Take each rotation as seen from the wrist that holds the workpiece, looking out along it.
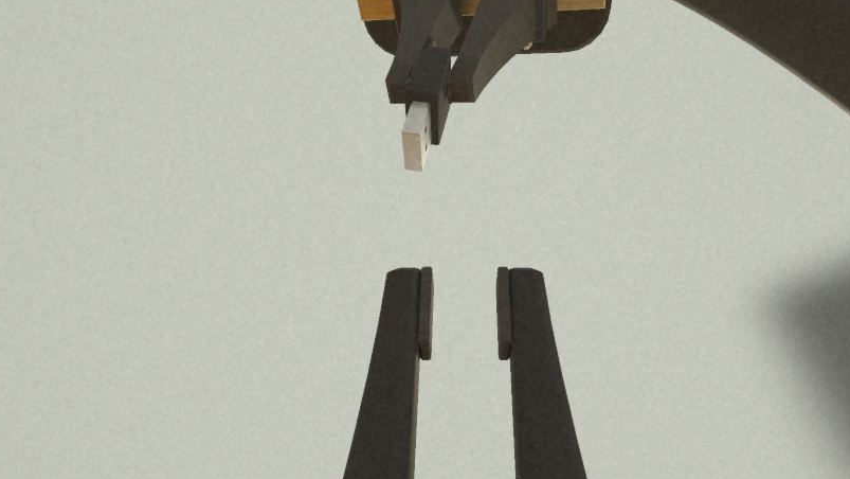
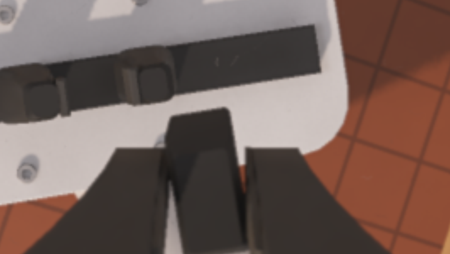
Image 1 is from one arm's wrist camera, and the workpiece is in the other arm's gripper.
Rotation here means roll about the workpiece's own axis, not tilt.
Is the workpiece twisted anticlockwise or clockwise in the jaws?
anticlockwise

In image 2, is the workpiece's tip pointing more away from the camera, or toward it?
away

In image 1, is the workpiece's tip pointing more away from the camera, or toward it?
toward

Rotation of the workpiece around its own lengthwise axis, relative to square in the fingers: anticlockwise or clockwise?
anticlockwise
